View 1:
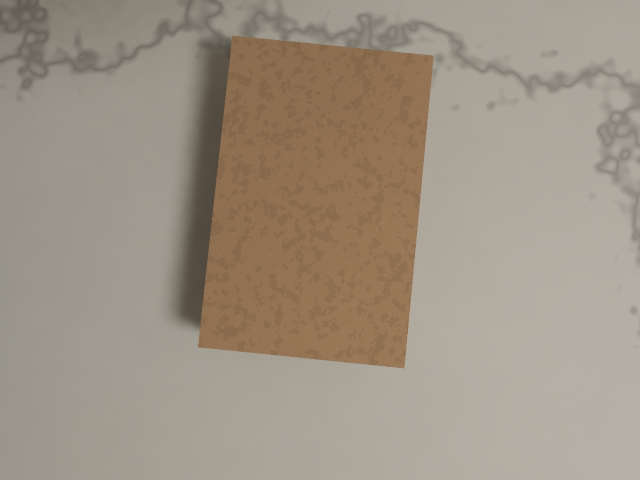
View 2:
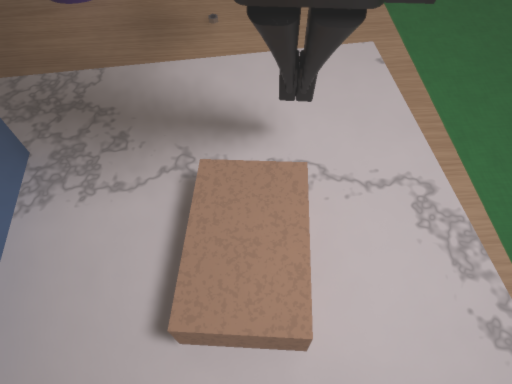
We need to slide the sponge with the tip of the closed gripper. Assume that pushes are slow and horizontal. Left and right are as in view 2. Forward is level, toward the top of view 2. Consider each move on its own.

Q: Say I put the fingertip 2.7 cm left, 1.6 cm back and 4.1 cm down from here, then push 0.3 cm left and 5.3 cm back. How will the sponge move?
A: It slides along with almost no turn.

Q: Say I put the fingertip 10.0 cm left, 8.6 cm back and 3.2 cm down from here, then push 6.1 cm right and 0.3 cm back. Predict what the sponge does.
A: It slides along with almost no turn.

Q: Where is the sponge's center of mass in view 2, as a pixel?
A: (248, 246)

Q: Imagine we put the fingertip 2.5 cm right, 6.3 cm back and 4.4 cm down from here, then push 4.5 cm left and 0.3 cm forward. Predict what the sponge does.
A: It slides, and turns counterclockwise by about 20° (seen from above).

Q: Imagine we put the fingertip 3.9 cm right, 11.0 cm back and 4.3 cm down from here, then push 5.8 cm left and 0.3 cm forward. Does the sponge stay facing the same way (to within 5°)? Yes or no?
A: No

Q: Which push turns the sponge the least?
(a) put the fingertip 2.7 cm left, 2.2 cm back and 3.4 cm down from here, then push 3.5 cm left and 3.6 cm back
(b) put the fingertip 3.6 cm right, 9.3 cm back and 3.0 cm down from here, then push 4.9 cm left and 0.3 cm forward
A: (b)

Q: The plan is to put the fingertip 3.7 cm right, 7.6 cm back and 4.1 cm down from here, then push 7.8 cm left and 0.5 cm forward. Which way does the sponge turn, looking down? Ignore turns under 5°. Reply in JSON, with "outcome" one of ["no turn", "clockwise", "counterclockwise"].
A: {"outcome": "counterclockwise"}

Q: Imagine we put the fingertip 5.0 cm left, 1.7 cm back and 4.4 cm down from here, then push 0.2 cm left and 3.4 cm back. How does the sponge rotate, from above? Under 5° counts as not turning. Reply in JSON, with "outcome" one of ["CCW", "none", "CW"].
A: {"outcome": "CCW"}

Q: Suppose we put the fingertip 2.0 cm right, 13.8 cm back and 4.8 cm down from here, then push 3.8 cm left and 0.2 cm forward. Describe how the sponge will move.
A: It slides, and turns clockwise by about 20° (seen from above).

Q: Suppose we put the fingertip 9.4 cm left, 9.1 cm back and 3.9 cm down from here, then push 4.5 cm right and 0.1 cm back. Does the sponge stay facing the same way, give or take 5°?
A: Yes.
